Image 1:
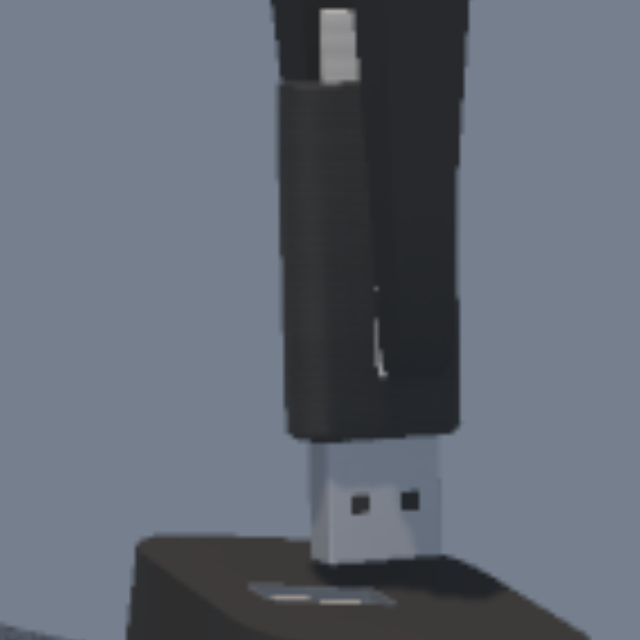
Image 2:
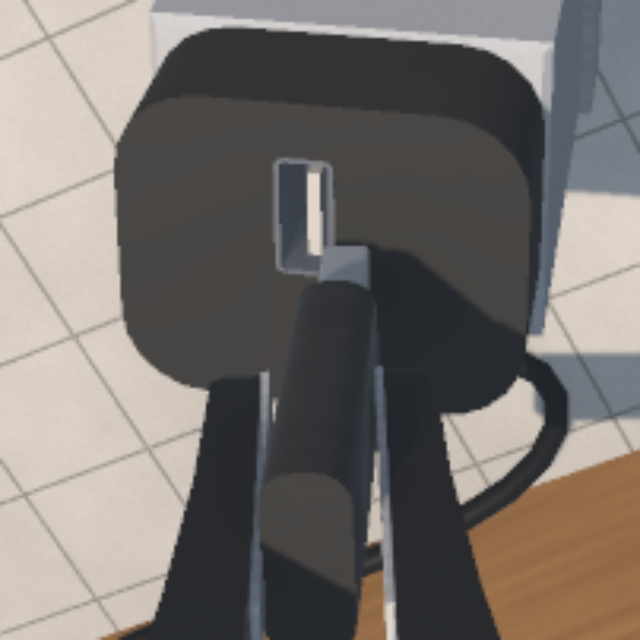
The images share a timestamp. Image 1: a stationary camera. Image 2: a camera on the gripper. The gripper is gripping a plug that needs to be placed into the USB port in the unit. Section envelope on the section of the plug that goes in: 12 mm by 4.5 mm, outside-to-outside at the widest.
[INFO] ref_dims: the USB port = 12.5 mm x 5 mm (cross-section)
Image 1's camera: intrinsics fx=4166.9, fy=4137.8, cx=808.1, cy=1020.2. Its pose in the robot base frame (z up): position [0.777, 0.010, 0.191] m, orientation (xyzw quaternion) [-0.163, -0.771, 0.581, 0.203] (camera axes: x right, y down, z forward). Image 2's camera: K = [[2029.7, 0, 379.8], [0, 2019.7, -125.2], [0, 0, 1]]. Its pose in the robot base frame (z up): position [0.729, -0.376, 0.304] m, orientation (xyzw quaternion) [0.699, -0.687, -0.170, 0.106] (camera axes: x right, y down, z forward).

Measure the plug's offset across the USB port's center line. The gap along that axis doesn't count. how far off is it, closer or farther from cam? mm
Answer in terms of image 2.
farther, 6 mm
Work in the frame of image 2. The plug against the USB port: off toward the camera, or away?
away
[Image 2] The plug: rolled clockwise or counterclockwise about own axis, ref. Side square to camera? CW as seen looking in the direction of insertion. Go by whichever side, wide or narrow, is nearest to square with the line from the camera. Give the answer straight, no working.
counterclockwise
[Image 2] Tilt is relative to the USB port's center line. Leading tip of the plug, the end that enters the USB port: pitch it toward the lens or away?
Toward the lens
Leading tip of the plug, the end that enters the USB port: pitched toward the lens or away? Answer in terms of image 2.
Away
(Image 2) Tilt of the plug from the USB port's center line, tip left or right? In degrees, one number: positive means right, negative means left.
-4
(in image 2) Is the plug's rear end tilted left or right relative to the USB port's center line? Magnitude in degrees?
4° right
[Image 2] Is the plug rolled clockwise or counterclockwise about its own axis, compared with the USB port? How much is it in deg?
2° counterclockwise
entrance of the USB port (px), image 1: x=321, y=594
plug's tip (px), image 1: x=376, y=557
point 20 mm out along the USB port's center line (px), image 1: x=348, y=388
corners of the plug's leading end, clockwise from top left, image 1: x=310, y=559, x=422, y=549, x=443, y=556, x=330, y=566
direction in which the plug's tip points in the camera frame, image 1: [0.00, 0.96, 0.27]
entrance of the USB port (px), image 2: x=303, y=217
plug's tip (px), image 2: x=347, y=299
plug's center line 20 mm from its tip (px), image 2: x=332, y=402
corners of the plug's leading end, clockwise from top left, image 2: x=323, y=245, x=368, y=245, x=371, y=352, x=327, y=352
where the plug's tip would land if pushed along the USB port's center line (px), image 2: x=352, y=284
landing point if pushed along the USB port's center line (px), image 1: x=373, y=584
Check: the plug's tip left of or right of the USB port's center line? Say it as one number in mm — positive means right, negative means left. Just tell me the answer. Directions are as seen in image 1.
5
